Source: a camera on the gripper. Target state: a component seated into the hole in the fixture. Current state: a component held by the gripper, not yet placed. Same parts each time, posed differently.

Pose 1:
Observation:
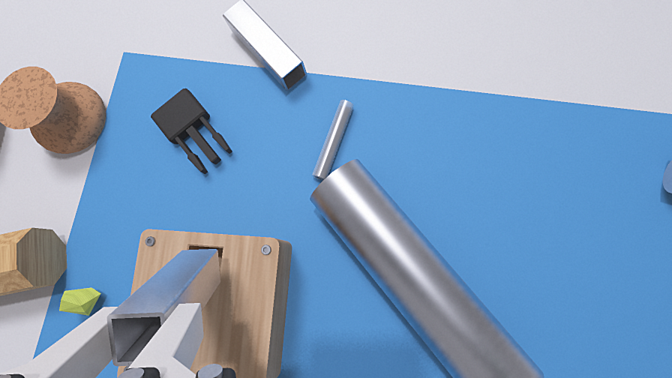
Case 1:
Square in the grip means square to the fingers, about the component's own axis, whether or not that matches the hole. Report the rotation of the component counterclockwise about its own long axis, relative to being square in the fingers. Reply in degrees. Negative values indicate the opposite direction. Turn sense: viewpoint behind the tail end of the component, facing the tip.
0
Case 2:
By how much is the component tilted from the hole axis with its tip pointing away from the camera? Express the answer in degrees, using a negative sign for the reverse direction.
7
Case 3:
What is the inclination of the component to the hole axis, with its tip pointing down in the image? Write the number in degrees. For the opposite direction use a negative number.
-21
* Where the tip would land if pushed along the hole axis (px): (213, 266)
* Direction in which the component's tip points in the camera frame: [-0.04, -0.16, 0.99]
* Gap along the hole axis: 13 mm

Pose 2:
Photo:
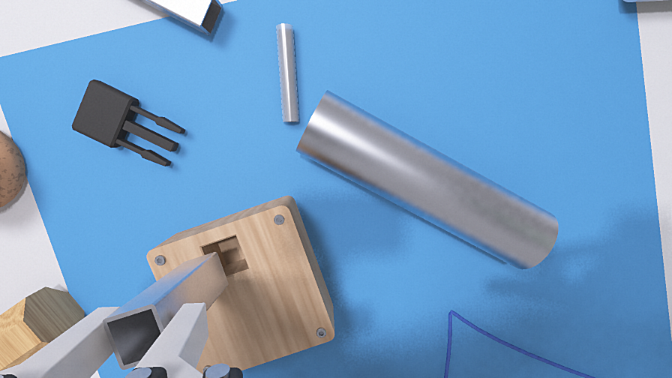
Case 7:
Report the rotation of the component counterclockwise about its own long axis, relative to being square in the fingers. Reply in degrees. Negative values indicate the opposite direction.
16
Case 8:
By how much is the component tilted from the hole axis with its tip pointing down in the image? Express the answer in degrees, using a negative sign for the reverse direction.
3
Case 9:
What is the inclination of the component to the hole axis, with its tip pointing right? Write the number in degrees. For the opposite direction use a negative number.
2
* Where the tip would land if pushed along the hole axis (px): (212, 266)
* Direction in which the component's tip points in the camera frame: [0.00, -0.10, 1.00]
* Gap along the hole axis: 9 mm

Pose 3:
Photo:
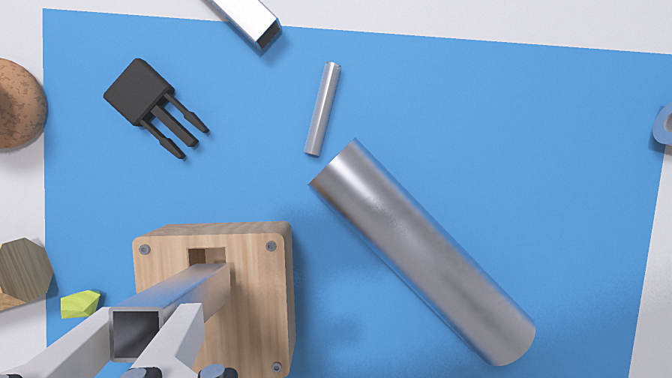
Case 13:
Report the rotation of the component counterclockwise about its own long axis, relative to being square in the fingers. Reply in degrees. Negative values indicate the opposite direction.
0
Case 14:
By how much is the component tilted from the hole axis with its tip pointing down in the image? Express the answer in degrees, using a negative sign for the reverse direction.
5
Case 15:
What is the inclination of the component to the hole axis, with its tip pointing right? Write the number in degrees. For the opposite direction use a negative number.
3
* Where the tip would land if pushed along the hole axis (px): (218, 274)
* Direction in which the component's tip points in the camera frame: [0.05, -0.02, 1.00]
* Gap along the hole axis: 9 mm

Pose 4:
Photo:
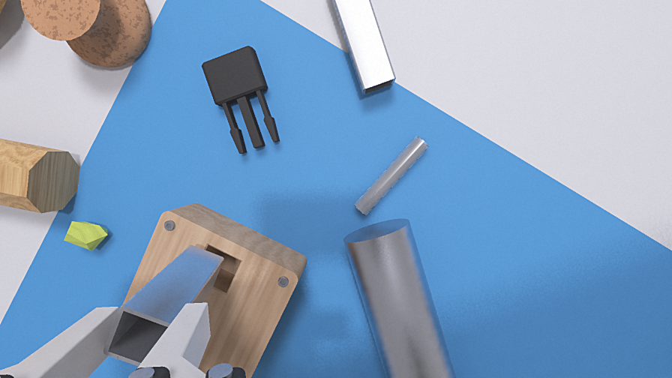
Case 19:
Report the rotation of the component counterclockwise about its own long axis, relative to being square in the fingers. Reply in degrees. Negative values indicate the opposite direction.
-25
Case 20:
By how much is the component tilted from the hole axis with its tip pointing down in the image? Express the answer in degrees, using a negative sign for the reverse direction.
-4
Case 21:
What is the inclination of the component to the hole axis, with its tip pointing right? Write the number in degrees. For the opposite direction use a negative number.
-7
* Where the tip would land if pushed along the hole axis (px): (208, 261)
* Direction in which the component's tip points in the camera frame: [-0.04, -0.16, 0.99]
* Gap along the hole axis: 8 mm

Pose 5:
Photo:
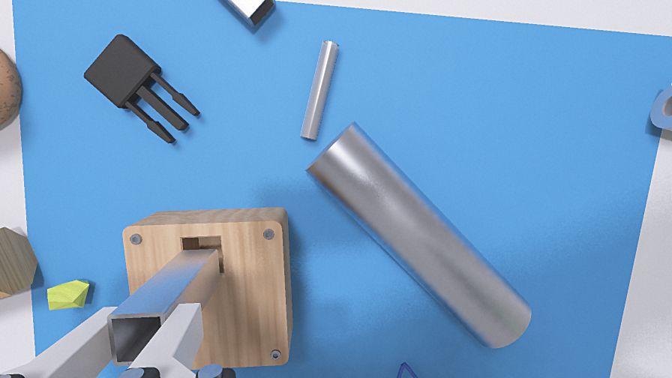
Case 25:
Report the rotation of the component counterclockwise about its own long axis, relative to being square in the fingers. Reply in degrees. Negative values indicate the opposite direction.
0
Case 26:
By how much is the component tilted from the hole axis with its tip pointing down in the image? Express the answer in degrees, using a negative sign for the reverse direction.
0
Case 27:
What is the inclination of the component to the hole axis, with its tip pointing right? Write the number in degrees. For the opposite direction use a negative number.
0
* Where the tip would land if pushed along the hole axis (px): (203, 263)
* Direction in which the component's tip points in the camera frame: [-0.04, -0.16, 0.99]
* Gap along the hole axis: 4 mm

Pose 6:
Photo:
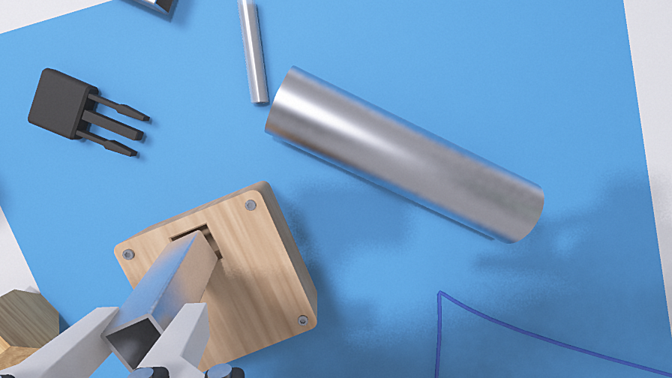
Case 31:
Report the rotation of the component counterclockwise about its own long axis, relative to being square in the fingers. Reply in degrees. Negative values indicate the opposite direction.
23
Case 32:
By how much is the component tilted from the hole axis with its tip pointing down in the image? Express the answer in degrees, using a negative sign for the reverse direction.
-9
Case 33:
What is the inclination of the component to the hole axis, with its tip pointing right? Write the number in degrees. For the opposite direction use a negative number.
-3
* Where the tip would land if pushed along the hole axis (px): (195, 249)
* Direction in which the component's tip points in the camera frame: [-0.10, -0.31, 0.94]
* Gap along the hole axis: 4 mm

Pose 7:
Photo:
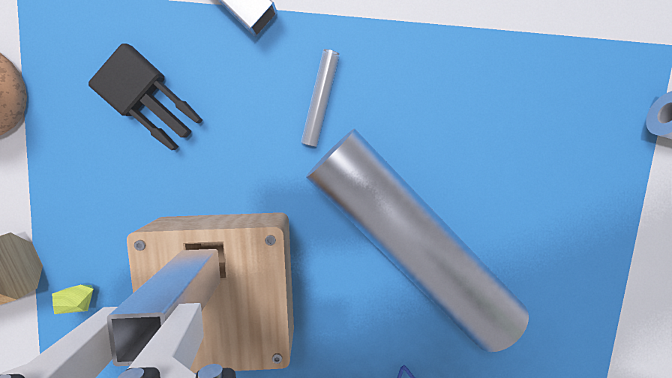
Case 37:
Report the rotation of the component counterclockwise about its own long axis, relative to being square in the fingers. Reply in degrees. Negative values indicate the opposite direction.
0
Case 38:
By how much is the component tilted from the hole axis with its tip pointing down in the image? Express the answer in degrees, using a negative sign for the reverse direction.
0
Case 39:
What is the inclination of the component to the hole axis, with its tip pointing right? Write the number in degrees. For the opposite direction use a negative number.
0
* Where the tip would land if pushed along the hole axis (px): (205, 261)
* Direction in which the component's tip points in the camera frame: [-0.04, -0.16, 0.99]
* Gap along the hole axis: 6 mm

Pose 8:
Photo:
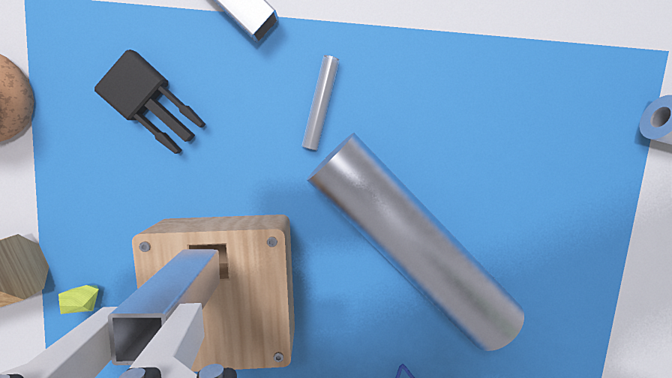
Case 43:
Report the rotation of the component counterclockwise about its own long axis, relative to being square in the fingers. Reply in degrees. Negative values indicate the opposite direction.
-2
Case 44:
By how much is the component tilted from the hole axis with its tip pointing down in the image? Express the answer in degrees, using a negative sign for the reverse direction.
0
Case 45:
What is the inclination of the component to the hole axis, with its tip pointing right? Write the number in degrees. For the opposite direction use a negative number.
0
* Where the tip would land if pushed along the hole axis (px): (207, 258)
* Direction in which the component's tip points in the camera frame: [-0.04, -0.16, 0.99]
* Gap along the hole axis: 10 mm
